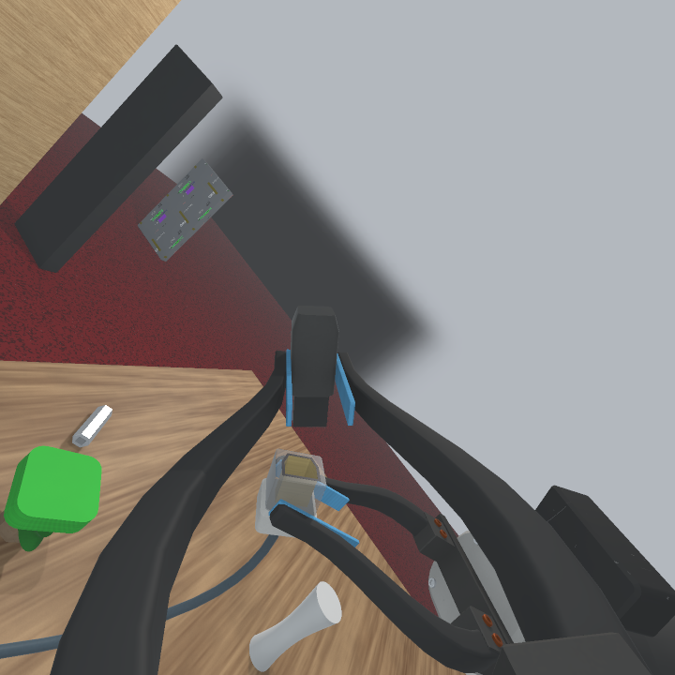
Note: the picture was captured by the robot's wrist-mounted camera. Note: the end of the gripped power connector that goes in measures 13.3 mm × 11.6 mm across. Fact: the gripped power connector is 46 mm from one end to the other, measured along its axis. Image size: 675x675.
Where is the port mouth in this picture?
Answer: (300, 466)
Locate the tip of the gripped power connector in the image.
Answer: (308, 419)
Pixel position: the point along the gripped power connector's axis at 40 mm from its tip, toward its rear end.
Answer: (314, 326)
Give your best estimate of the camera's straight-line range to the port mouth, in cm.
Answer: 15.9 cm
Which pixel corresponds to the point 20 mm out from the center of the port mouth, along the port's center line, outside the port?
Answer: (315, 426)
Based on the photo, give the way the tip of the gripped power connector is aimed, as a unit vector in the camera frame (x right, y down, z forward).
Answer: [-0.08, 0.94, 0.33]
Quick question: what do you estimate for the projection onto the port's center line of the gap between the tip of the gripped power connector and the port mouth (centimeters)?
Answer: 2.0 cm
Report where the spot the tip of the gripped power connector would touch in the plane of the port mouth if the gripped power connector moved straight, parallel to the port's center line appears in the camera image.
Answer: (294, 458)
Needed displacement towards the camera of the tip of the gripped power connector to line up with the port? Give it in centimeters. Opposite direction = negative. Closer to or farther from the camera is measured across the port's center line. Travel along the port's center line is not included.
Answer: 0.3
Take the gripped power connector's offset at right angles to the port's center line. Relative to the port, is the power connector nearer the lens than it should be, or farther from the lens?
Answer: Farther
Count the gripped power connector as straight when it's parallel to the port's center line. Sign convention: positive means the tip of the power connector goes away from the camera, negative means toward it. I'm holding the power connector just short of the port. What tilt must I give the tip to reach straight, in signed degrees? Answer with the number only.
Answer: -5
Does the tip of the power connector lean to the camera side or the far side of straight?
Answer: It leans to the far side, by 5°.
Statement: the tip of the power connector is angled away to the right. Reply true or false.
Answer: true
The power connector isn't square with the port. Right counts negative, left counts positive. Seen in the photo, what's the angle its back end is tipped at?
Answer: 14°
